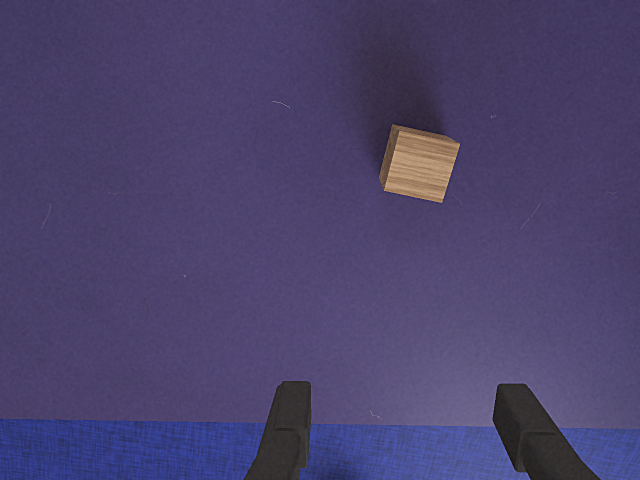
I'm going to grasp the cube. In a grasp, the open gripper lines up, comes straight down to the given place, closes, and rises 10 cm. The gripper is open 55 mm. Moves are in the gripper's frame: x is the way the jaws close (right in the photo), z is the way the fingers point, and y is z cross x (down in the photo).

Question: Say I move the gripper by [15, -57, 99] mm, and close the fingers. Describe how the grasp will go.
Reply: It's held firmly, and lifts cleanly.

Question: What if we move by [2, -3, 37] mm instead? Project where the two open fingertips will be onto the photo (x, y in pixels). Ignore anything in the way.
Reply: [322, 327] and [469, 329]

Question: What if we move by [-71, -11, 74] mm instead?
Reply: [162, 268] and [283, 268]

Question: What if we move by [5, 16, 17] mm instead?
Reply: [328, 405] and [486, 407]

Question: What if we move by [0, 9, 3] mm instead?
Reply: [312, 416] and [487, 419]
